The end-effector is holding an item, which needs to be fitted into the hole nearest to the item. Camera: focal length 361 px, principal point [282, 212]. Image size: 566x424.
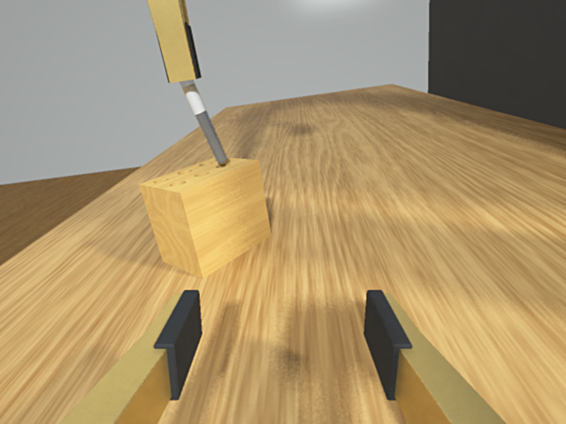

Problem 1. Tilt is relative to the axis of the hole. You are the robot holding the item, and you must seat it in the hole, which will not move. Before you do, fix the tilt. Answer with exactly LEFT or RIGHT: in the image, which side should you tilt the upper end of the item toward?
RIGHT
